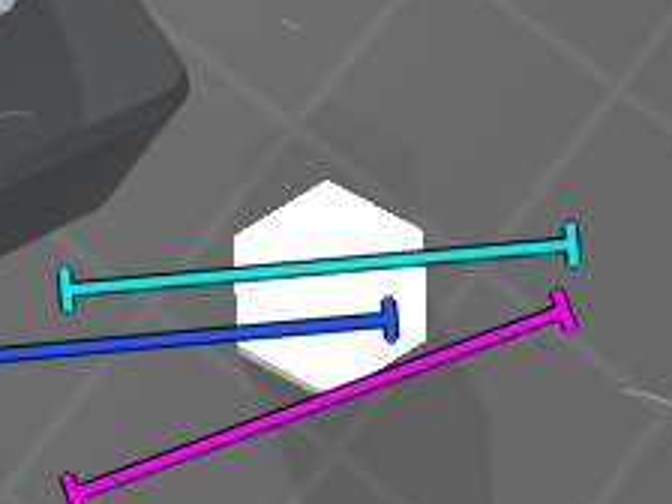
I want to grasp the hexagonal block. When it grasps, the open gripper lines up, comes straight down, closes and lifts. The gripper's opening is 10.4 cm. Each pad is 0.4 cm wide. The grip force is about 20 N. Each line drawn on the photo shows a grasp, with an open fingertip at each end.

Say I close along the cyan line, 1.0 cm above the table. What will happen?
It's held firmly, and lifts cleanly.
